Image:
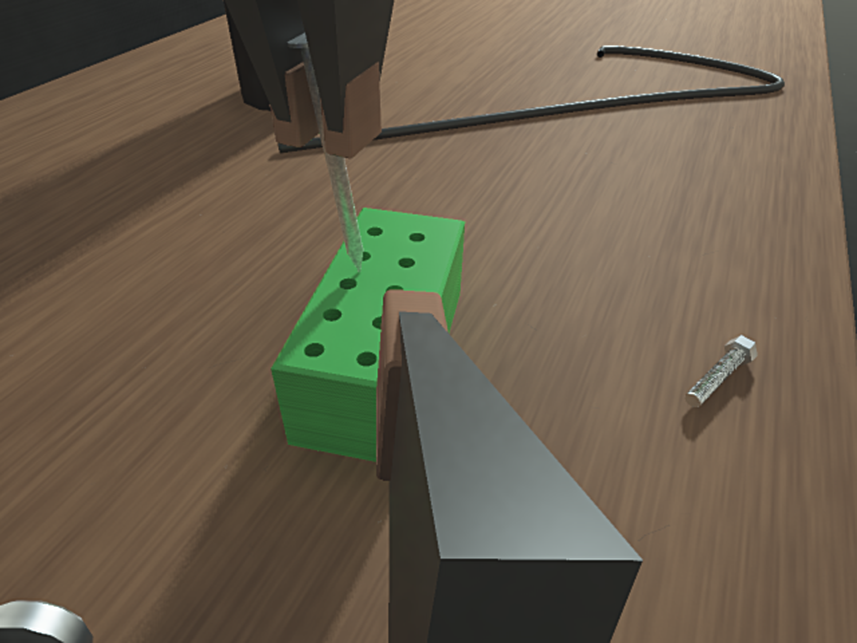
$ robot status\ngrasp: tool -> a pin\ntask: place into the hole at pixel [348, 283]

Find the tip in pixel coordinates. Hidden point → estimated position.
(359, 271)

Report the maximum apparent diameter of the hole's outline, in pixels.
18 px

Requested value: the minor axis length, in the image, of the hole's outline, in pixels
11 px

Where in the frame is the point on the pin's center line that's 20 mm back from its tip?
(348, 220)

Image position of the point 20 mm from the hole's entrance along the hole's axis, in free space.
(343, 232)

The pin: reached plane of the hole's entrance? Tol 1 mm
yes

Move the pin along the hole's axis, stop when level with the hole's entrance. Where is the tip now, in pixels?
(359, 272)

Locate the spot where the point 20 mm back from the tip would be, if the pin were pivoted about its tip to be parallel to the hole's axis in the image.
(355, 221)

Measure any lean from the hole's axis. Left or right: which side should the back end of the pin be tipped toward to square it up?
Right

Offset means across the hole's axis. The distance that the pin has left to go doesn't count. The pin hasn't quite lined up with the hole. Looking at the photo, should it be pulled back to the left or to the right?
It should be pulled back to the left.

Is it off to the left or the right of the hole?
right

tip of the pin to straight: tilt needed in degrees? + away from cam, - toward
+3°

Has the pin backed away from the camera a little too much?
Yes
